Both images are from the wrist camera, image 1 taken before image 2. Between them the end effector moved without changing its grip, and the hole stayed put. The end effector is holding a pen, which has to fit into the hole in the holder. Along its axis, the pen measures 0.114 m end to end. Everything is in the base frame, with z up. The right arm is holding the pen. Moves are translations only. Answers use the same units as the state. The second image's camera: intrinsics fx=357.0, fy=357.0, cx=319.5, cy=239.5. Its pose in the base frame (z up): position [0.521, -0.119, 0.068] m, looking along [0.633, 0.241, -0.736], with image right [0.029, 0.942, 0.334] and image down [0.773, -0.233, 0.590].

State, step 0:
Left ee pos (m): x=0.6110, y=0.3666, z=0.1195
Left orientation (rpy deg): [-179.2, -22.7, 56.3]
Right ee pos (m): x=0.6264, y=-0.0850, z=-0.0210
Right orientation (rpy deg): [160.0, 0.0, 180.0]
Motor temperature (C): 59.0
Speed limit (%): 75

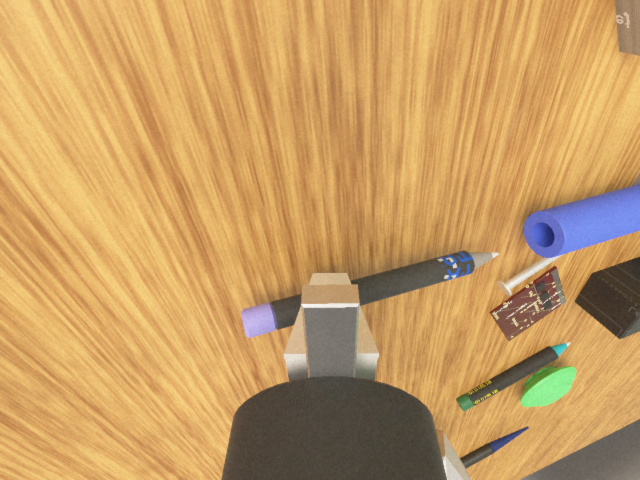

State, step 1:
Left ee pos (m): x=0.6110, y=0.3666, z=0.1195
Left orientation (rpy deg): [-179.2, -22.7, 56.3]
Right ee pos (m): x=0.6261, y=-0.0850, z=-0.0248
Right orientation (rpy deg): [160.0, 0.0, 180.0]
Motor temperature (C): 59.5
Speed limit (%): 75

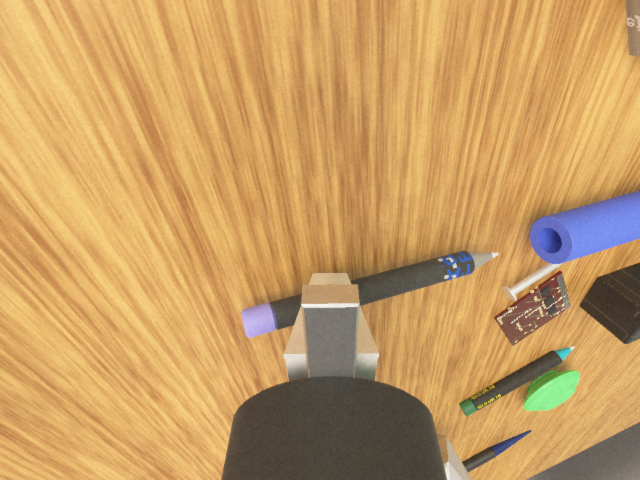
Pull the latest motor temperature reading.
59.5 C
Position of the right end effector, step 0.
x=0.6264, y=-0.0850, z=-0.0210
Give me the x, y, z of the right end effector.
x=0.6261, y=-0.0850, z=-0.0248
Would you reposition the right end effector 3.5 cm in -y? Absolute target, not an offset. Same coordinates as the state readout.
x=0.6261, y=-0.1200, z=-0.0248
